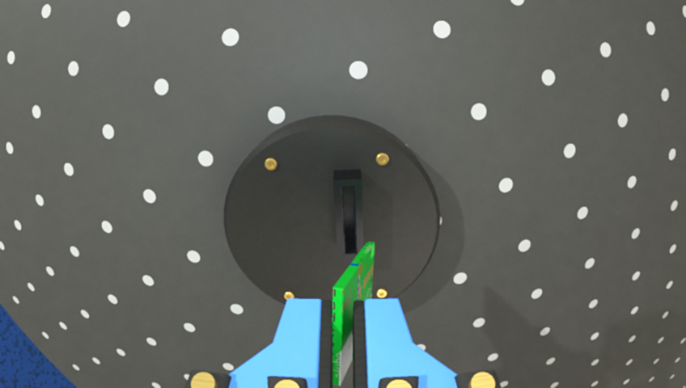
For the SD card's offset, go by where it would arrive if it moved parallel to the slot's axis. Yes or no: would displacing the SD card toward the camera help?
Yes
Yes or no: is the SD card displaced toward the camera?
No
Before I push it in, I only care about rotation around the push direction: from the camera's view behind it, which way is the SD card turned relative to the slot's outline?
Clockwise
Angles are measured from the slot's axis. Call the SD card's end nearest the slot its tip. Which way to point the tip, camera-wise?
Toward the camera.
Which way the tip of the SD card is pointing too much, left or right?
It points too much to the right.
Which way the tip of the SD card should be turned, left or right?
It should be turned to the left.
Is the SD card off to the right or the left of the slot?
It's off to the right.
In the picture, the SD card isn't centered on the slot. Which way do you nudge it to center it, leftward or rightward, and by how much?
Leftward, 4.7 mm
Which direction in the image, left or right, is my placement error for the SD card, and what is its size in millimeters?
Right, 4.7 mm
